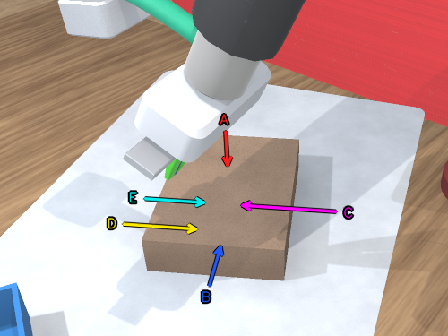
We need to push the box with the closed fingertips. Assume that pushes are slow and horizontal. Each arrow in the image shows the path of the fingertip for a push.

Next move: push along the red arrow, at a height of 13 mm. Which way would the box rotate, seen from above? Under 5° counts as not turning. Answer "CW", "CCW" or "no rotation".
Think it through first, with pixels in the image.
The push goes from (225, 131) to (227, 164).
In the image, it goes mostly down.
The center of mass is at (229, 199). Projected to the push's height, it's at (230, 203).
The push's line passes through the center of mass.
Pushing down, through the center of mass, slides it with almost no turn.
Answer: no rotation
